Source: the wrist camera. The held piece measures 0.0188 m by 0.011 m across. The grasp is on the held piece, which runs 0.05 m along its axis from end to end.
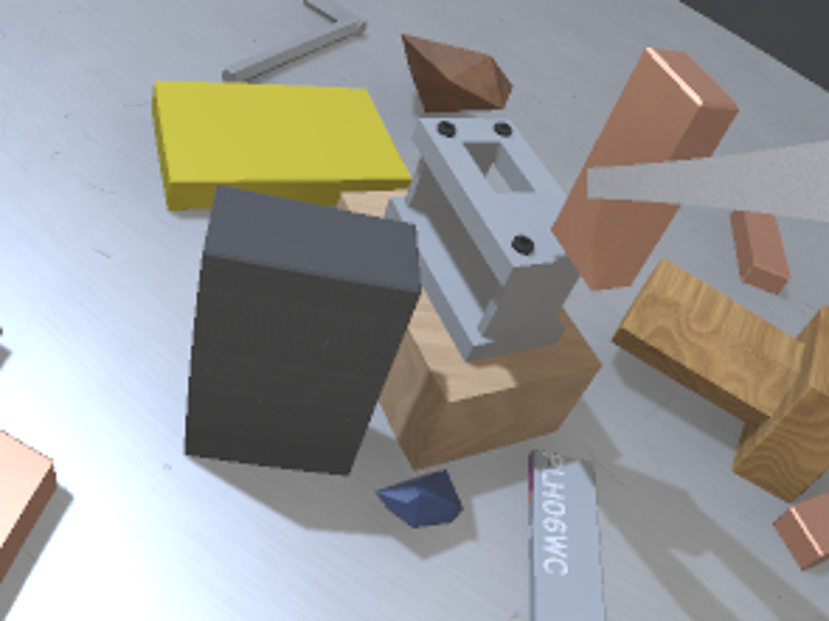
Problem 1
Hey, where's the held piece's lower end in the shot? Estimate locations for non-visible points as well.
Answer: (588, 260)
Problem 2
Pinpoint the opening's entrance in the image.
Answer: (498, 166)
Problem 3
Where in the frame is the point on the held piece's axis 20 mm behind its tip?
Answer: (627, 192)
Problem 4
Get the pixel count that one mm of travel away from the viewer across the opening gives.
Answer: 2.2
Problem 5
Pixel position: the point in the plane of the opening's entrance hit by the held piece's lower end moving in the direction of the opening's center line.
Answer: (578, 277)
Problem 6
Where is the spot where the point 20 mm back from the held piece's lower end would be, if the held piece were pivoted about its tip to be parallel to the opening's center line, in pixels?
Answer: (628, 192)
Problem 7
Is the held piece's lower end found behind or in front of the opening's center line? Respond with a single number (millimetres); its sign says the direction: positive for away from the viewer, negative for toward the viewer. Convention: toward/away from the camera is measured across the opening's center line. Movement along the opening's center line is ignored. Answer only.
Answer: -26
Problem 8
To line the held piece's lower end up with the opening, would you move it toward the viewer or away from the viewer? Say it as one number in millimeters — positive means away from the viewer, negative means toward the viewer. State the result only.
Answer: 26
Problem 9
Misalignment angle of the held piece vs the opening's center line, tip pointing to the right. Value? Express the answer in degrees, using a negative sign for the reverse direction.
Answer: 1
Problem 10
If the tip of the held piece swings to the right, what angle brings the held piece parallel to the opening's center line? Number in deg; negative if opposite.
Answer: -1
